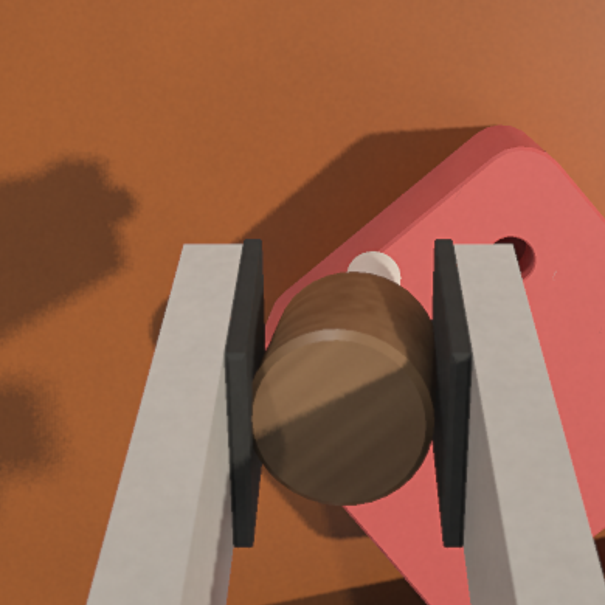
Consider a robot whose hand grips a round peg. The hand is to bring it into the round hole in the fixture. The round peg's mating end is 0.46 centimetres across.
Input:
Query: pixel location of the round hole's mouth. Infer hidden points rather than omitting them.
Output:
(510,260)
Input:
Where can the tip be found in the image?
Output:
(373,277)
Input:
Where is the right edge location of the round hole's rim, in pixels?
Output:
(534,260)
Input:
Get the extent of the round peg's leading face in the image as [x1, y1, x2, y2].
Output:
[346, 251, 400, 303]
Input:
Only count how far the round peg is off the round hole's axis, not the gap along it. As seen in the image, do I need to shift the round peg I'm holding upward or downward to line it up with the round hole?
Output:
downward
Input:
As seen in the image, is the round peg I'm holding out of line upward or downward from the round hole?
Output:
upward
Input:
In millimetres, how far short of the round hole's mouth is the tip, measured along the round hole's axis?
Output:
Hard to tell from nearly end-on: about 16 to 30 mm. A side view would help.
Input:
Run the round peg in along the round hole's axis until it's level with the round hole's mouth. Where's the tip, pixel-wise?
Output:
(377,221)
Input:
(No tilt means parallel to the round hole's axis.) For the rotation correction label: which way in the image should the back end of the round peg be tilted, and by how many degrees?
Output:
Right, 3.5°
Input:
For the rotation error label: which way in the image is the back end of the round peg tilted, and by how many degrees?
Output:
Left, 3.5°
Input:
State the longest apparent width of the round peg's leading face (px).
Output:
54 px
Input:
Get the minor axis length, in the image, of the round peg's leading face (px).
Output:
51 px
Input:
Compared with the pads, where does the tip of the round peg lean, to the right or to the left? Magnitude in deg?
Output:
right, 5.6 degrees
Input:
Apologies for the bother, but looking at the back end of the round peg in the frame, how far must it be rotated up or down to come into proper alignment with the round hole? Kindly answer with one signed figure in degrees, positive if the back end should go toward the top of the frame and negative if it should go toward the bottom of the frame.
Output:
+5.5°
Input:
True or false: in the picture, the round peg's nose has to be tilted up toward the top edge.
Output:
False
